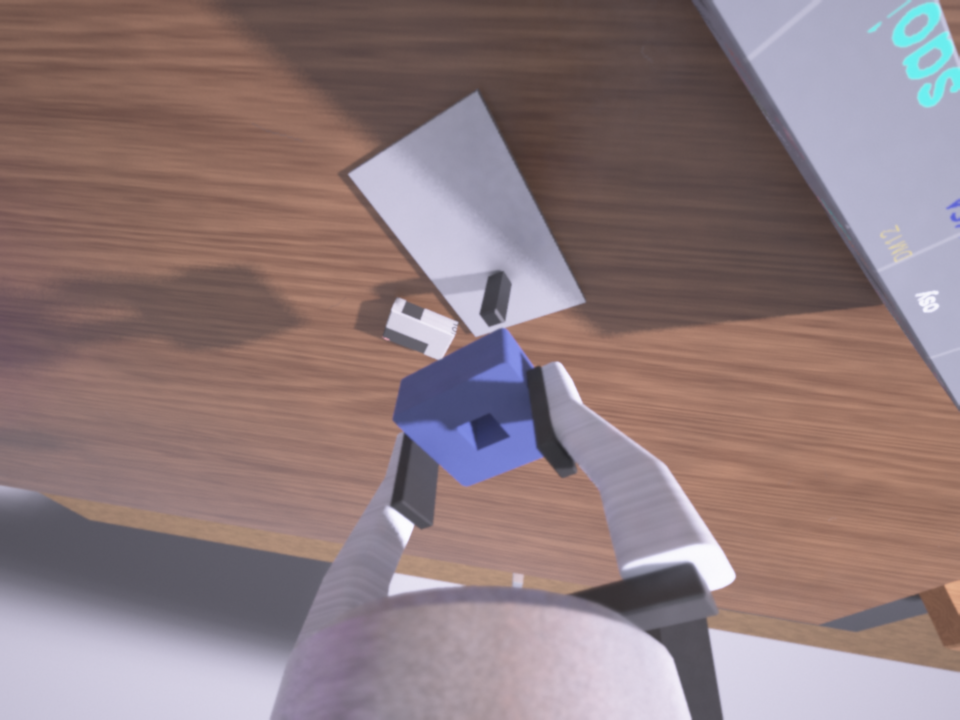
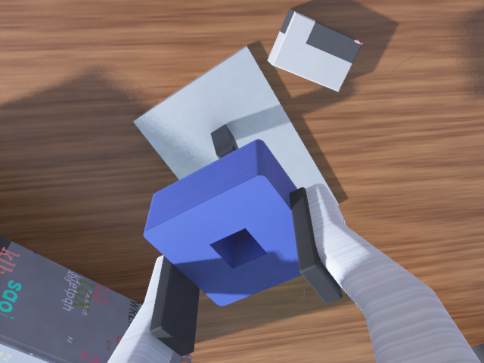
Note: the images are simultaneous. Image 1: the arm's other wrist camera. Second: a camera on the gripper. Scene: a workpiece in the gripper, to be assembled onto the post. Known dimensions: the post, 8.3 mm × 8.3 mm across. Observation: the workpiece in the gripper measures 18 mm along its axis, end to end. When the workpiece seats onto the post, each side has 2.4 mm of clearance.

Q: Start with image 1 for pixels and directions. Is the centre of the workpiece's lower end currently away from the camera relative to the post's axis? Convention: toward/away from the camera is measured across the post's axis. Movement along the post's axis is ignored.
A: no
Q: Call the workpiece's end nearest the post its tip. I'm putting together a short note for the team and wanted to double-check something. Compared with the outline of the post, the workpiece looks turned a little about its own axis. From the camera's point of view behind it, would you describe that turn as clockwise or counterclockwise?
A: Counterclockwise
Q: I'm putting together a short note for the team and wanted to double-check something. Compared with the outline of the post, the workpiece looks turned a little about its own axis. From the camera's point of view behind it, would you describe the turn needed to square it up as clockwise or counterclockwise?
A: Clockwise
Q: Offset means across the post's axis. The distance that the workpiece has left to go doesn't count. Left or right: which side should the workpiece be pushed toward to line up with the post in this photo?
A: left
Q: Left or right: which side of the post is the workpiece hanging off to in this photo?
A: right
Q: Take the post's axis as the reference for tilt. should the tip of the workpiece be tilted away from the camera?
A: no
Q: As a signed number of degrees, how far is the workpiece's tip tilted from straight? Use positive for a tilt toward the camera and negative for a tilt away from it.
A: -12°
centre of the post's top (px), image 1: (491, 319)
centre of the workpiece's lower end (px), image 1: (482, 394)
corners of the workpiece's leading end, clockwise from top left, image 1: (398, 380), (504, 324), (563, 407), (466, 448)
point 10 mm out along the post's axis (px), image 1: (488, 336)
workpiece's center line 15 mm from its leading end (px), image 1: (483, 424)
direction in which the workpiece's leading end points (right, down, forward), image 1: [0.00, -0.61, 0.79]
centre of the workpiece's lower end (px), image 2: (239, 209)
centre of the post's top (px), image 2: (230, 158)
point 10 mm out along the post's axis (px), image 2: (233, 167)
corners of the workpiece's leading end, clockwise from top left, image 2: (150, 194), (260, 136), (322, 223), (222, 267)
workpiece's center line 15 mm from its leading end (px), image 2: (238, 241)
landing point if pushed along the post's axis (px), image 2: (224, 161)
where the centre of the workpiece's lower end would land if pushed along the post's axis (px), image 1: (497, 317)
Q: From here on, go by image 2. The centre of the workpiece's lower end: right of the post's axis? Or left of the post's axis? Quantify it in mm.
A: left, 3 mm
